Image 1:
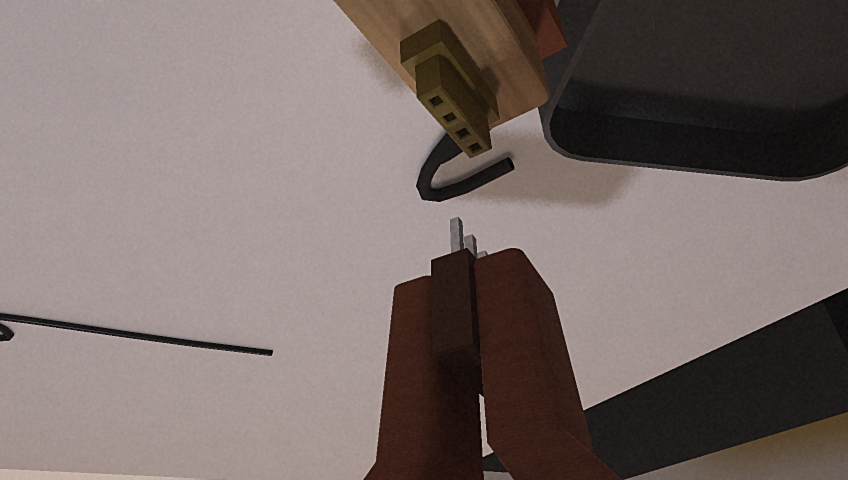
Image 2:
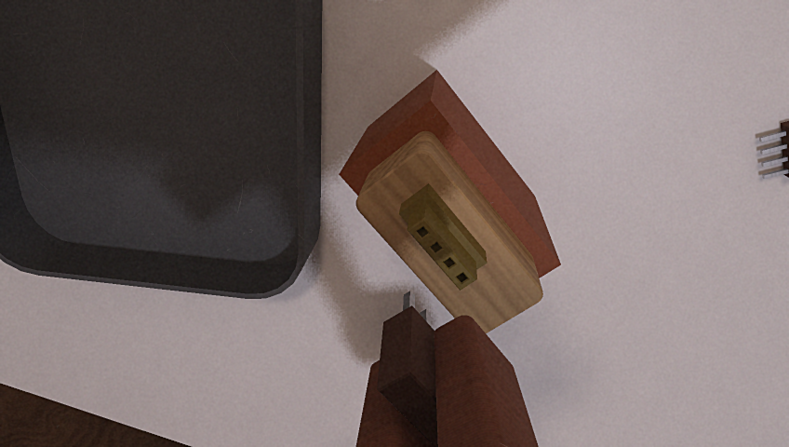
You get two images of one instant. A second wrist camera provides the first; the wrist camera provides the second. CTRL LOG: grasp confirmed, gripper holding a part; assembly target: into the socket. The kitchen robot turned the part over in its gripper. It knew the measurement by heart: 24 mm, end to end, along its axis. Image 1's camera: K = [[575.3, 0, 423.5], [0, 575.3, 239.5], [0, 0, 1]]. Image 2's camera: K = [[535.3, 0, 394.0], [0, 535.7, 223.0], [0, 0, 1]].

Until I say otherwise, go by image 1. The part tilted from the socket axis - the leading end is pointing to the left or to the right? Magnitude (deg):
right, 2°
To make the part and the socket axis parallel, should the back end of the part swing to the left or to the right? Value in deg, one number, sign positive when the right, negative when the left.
2
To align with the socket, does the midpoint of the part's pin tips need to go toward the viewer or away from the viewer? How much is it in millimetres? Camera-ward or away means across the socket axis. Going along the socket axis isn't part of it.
0 mm
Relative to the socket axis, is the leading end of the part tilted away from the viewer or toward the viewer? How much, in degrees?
away, 5°
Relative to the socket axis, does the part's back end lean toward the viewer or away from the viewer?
toward
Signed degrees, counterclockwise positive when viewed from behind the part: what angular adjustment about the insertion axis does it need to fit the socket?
+3
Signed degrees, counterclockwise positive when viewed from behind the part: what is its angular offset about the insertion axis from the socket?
-3
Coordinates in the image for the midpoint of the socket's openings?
(456, 126)
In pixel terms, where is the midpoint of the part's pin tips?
(476, 246)
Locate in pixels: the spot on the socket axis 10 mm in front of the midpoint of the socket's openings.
(460, 164)
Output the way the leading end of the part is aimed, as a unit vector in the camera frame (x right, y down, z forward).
[0.00, -0.78, 0.62]
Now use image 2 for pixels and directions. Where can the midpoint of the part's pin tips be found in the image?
(433, 322)
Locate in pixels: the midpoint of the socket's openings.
(442, 255)
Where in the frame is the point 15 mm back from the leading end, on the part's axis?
(434, 379)
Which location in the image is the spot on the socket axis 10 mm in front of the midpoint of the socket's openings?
(441, 276)
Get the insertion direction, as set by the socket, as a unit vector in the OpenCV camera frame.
[0.10, -0.41, 0.91]
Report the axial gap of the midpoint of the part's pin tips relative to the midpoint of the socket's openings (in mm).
28 mm
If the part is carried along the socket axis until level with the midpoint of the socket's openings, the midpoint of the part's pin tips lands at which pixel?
(437, 254)
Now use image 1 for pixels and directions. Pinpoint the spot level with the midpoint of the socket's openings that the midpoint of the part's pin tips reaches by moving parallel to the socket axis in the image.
(462, 127)
